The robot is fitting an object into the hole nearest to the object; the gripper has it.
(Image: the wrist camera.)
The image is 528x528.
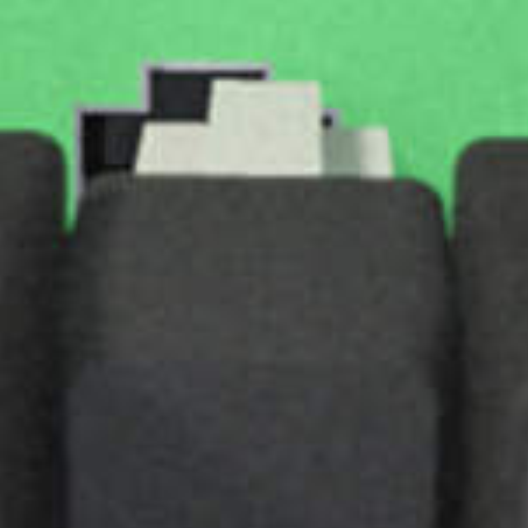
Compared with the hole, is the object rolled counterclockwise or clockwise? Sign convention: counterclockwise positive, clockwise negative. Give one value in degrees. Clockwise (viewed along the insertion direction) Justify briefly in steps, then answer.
Across its tip, its midline runs from x=146, y=187 to x=384, y=191
Matched to the hole, that would run from x=146, y=187 to x=384, y=191
So it's rolled about 0°
=> 0

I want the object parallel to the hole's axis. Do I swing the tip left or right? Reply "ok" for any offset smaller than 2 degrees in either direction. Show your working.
Tip at x=265, y=189
30 mm back along its center line: x=253, y=437
If it were straight, that would be at x=255, y=437
The difference has a component of 1.3 px left
At about 26.99 px/mm, that's 1.3 / 26.99 = 0.0 mm
Its back end leans asin(0.0 / 30) = 0° that way
=> ok

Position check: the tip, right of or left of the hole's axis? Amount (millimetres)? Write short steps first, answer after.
Tip at x=265, y=189, hole at x=206, y=184
Gap along the axis ≈ 1.2 mm
Pushed straight in, it lands at x=265, y=182
Its miss has a component of 59.0 px right
Scale that way ≈ 20.31 px/mm
Offset = 59.0 / 20.31 = 2.9 mm
=> 2.9 mm right

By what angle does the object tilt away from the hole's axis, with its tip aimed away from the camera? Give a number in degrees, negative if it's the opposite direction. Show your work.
If it were straight, the object would be seen about 18° from end-on
It's seen about 18° from end-on
Its back end leans 18 - 18 = 0°
=> 0

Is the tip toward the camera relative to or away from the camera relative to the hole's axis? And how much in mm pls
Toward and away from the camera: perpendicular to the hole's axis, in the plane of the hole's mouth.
0.4 mm toward

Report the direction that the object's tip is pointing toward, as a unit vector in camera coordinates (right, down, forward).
[0.02, -0.35, 0.94]
